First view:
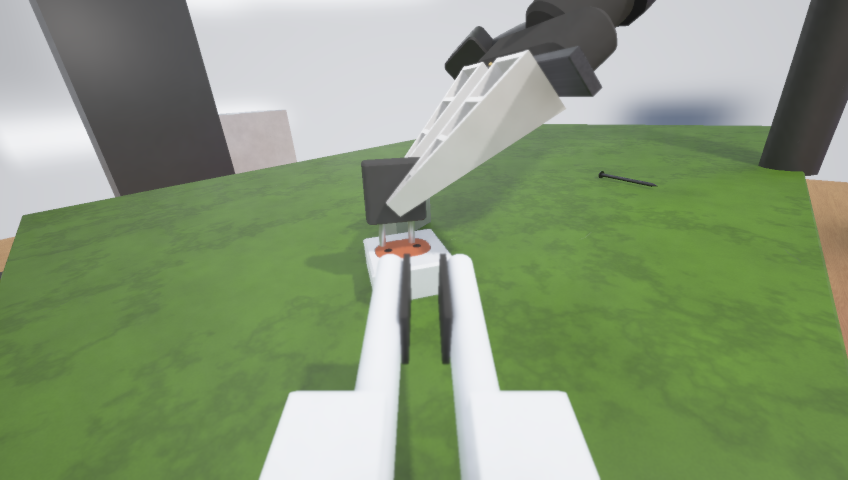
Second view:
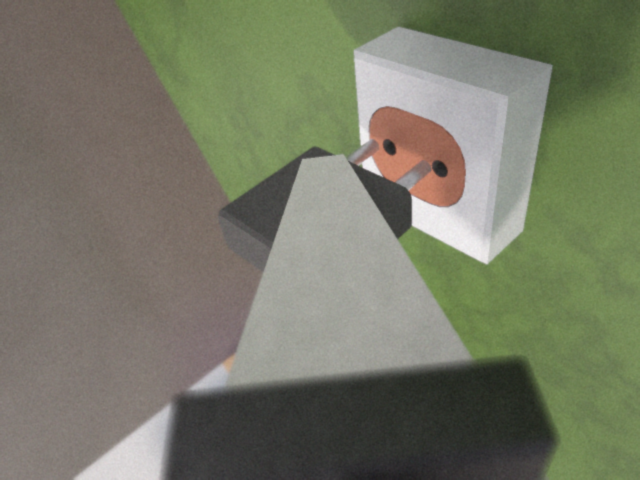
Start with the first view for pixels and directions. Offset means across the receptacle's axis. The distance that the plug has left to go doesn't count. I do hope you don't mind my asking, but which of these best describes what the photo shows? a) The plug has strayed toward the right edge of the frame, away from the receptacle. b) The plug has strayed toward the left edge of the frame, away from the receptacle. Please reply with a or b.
b
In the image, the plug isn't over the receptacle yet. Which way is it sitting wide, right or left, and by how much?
Left, 3 mm
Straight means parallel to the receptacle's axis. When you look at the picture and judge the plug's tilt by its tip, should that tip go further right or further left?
The tip should go further right.
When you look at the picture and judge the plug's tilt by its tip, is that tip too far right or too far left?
The tip is too far left.
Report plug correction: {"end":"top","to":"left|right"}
{"end":"top","to":"left"}
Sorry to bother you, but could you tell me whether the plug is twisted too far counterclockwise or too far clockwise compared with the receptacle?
Clockwise
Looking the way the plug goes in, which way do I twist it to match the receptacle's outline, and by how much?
Counterclockwise, 2°
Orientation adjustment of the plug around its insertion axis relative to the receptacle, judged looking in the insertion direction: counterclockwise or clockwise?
counterclockwise
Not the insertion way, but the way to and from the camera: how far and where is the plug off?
1 mm too far from the camera
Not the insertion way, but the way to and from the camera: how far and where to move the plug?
1 mm closer to the camera
